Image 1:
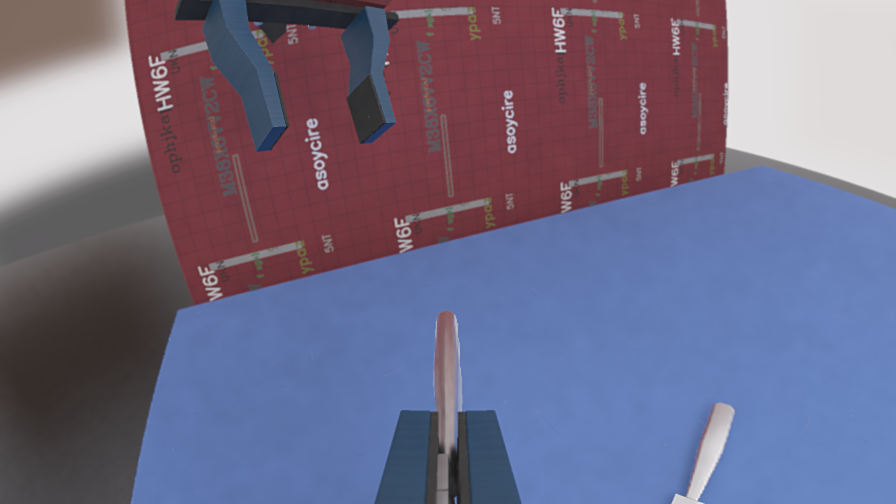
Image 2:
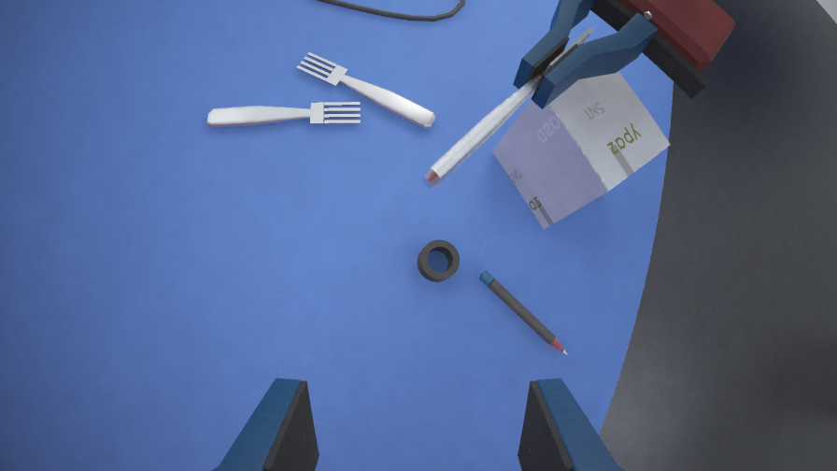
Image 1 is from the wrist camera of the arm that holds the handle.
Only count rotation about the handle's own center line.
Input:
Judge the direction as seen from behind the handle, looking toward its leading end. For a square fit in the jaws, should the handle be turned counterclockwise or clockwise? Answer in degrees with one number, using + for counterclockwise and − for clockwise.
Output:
-6
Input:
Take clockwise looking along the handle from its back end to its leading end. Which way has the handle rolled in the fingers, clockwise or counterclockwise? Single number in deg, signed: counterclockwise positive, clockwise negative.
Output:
6
